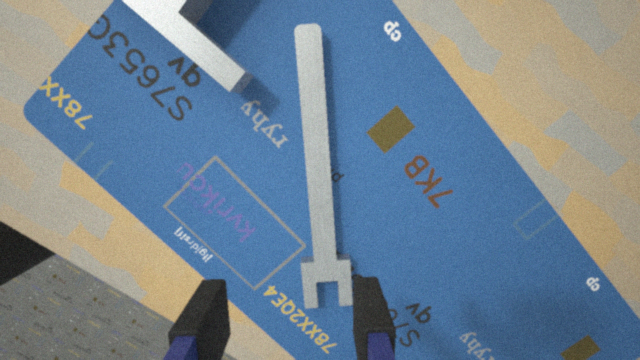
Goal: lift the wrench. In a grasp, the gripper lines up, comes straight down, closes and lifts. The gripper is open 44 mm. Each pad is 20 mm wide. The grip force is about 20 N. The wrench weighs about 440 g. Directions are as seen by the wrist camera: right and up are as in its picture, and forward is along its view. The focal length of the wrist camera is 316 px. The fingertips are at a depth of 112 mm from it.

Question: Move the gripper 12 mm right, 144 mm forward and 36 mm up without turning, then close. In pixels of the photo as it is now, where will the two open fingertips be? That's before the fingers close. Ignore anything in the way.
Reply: [295, 190] and [349, 190]

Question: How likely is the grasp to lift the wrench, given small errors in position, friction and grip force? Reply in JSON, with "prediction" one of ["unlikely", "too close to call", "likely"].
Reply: {"prediction": "too close to call"}
